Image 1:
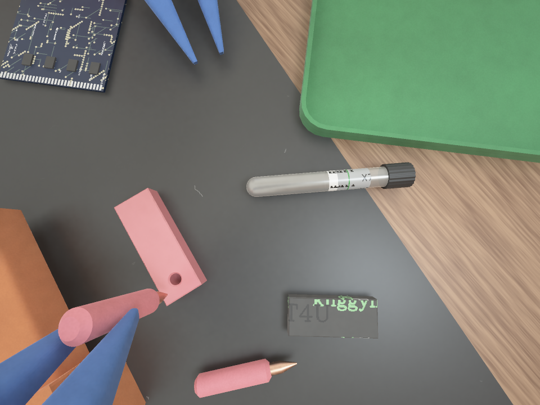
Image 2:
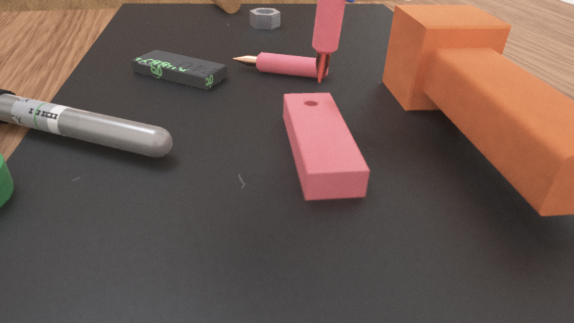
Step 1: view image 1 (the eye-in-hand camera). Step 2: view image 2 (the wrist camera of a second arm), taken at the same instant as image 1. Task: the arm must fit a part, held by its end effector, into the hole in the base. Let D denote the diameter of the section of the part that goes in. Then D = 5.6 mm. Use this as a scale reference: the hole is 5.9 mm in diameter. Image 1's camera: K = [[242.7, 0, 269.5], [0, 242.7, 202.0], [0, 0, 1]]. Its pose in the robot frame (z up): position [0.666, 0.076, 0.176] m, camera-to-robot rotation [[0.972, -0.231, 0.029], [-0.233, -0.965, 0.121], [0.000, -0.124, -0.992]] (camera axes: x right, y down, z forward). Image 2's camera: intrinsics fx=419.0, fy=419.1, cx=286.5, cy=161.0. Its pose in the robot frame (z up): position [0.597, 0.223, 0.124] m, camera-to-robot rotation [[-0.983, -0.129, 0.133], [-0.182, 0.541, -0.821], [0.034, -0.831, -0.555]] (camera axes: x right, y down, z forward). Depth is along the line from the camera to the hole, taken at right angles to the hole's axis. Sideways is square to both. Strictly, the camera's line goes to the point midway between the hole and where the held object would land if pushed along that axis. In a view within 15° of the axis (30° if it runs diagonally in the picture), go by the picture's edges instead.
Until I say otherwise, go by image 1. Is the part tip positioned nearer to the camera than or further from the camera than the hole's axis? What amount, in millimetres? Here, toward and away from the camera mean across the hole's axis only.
3.6 mm further
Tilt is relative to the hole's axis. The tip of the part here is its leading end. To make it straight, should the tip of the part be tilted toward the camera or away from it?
The tip should be tilted 2.4° away from the camera.
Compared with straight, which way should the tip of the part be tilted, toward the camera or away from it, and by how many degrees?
Away from the camera, 2.4°
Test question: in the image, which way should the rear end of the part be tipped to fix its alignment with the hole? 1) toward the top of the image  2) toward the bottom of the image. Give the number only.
2
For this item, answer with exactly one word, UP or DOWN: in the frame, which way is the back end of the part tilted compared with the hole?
UP
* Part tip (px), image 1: [166, 294]
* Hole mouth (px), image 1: [175, 279]
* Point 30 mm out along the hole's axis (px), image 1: [145, 294]
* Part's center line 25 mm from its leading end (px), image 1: [134, 306]
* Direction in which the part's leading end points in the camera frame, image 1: [0.09, 0.20, 0.98]
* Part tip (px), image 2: [319, 82]
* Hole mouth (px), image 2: [311, 102]
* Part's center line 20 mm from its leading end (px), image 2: [326, 36]
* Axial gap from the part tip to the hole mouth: 7.0 mm
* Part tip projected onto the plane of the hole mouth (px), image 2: [318, 97]
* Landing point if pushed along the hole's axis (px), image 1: [172, 291]
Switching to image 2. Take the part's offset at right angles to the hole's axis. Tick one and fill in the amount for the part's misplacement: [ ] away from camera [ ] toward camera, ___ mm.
Away from camera, 5.1 mm
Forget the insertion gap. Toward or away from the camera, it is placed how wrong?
Too far away from the camera
